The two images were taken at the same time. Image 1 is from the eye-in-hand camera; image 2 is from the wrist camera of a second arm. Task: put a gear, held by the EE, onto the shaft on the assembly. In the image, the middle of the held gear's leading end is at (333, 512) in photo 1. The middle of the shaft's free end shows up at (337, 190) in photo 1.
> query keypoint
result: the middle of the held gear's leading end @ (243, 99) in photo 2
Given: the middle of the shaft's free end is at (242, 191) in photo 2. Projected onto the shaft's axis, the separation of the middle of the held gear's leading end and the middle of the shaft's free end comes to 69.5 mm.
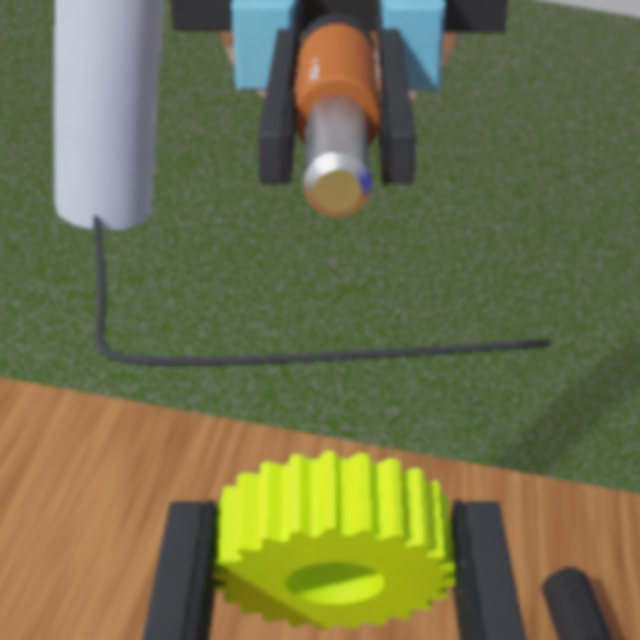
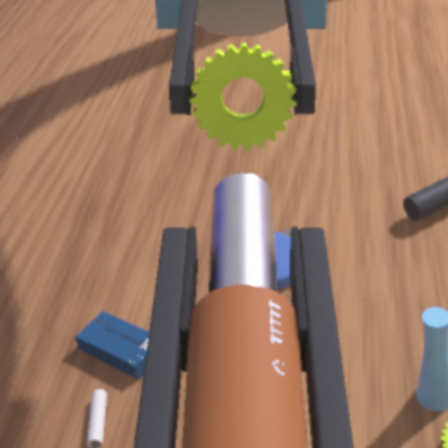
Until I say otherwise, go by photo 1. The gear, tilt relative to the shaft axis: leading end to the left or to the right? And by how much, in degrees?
0.5 degrees left

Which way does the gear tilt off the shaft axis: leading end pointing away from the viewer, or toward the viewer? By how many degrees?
21.5 degrees toward

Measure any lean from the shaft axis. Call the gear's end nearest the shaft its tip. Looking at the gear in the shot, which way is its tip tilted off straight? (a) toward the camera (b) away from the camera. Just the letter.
a

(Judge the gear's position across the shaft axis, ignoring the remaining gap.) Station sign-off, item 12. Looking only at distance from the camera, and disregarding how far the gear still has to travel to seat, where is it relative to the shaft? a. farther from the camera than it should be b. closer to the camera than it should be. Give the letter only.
a

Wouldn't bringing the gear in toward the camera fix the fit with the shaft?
Yes

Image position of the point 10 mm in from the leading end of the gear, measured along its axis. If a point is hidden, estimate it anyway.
(334, 578)

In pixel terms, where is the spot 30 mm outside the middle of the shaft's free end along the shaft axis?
(337, 265)

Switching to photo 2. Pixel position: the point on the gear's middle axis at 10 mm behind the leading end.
(242, 94)

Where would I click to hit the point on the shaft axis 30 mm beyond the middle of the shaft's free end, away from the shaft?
(241, 118)

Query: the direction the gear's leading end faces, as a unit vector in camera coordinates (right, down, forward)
[0.02, 0.21, -0.98]

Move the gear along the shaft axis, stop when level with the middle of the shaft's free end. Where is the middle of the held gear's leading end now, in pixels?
(245, 254)

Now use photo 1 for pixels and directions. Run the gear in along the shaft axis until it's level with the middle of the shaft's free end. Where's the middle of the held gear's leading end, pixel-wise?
(334, 275)
